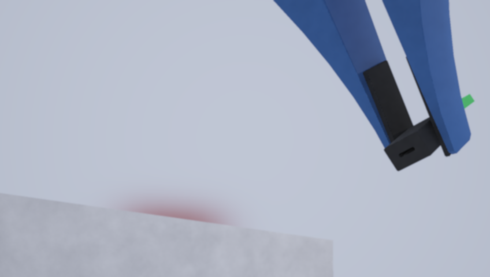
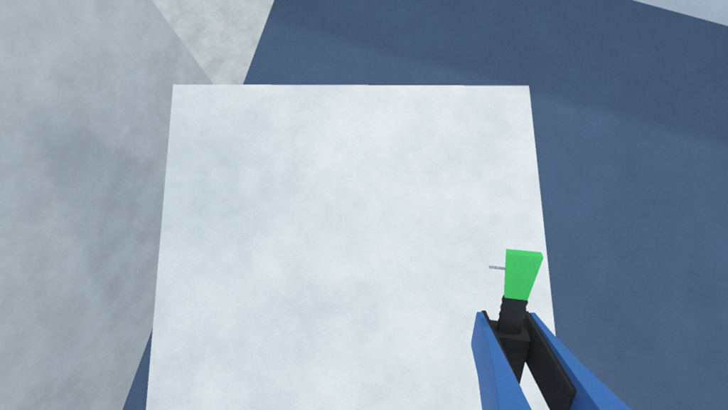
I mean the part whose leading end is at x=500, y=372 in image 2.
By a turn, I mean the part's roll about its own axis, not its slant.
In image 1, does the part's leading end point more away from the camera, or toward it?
toward
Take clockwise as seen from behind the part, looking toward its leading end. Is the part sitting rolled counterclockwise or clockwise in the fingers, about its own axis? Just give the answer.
clockwise
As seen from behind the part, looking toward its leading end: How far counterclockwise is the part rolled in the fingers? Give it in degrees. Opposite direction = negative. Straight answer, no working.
-12
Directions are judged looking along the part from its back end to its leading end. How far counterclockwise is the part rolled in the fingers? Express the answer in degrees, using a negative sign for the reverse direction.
-12
